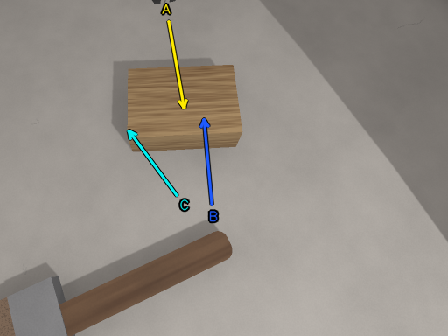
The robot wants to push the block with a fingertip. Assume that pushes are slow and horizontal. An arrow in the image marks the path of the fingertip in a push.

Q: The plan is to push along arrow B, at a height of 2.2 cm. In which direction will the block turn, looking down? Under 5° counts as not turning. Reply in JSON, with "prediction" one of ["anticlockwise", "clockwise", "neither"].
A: {"prediction": "anticlockwise"}

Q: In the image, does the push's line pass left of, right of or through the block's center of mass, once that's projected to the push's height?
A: Right of it

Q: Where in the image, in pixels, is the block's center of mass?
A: [182, 108]

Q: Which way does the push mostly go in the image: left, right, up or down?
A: up

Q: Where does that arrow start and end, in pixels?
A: From [211, 204] to [204, 119]
